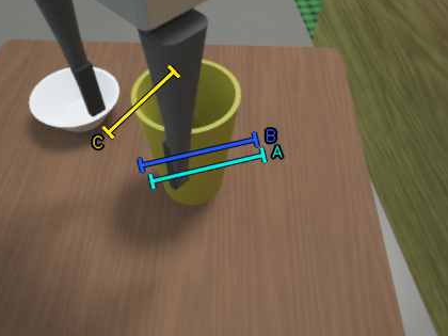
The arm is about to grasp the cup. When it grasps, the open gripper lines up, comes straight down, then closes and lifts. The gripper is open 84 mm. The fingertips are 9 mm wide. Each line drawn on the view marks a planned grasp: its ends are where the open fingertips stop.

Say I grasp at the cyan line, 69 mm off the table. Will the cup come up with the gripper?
No.
